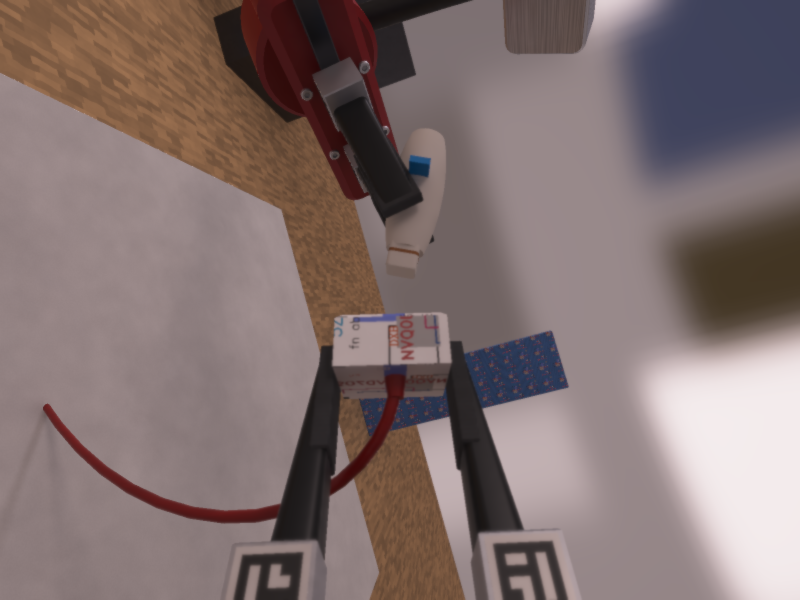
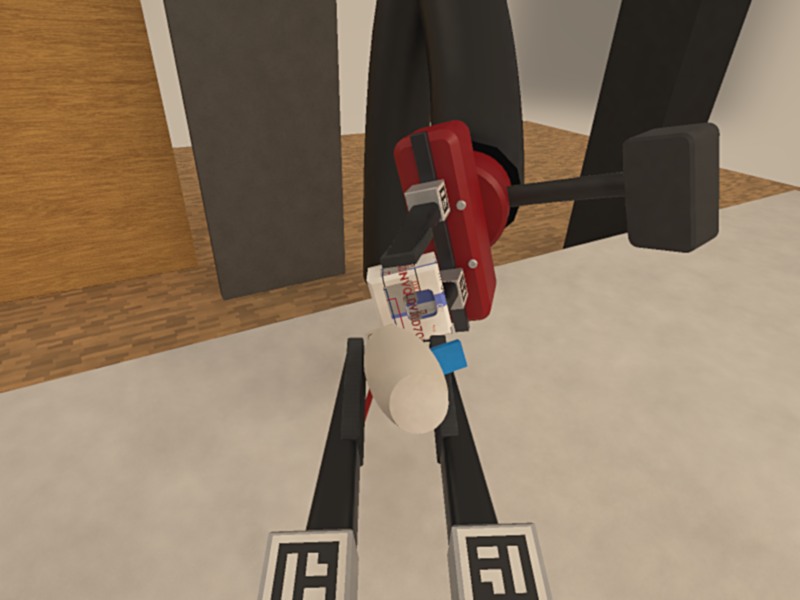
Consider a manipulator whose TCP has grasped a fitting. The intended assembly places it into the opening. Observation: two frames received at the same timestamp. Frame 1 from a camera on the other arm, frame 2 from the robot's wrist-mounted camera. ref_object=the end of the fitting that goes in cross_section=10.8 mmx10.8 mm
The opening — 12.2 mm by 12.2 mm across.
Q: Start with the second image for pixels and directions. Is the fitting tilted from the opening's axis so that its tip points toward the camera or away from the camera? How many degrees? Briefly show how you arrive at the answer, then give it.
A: If it were straight, the fitting would be seen about 29° from end-on
It's seen about 15° from end-on
Its tail end leans 29 - 15 = 14° toward the camera, so its tip points away from the camera
=> Away, 14°
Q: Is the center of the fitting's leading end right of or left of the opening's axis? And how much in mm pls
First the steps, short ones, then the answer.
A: Tip at [385, 341], opening at [420, 305]
Gap along the axis ≈ 28.7 mm
Pushed straight in, it lands at [385, 306]
Its miss has a component of 34.6 px left
Scale that way ≈ 2.52 px/mm
Offset = 34.6 / 2.52 = 13.7 mm
=> Left, 13.7 mm
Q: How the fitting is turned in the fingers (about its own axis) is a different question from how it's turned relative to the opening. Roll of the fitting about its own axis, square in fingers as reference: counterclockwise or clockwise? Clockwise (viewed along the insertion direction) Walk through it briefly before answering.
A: Across its tip, its midline runs from [370, 346] to [399, 336]
Square in the fingers, that would run from [370, 342] to [400, 340]
So it's rolled about 15° counterclockwise
=> Counterclockwise
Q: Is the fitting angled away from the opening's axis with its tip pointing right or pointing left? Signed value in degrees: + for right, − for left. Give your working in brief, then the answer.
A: Tip at [385, 341]
50 mm back along its center line: [412, 391]
If it were straight, that would be at [383, 443]
The difference has a component of 33.0 px right
At about 4.27 px/mm, that's 33.0 / 4.27 = 7.7 mm
Its tail end leans asin(7.7 / 50) = 9° that way, so its tip points left
=> -9
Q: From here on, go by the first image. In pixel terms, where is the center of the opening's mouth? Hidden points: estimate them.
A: [393, 327]
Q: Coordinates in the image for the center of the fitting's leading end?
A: [400, 271]
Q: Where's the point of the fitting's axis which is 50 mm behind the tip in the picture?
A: [424, 155]
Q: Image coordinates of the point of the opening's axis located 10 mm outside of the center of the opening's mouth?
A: [393, 298]
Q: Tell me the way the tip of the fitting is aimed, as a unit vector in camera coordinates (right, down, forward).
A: [-0.19, 0.93, -0.31]
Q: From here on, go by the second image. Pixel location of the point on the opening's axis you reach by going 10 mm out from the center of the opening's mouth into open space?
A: [422, 316]
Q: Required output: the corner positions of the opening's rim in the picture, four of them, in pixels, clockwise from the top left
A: [401, 295], [432, 287], [438, 315], [409, 322]
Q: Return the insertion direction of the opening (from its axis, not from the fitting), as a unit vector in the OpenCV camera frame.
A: [-0.02, -0.40, 0.92]
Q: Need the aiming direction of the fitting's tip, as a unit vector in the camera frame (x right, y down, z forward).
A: [-0.16, -0.14, 0.98]
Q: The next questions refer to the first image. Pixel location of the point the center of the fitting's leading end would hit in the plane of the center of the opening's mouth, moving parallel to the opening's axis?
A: [403, 345]
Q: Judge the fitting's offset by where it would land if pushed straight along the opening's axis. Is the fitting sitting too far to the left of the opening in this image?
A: No
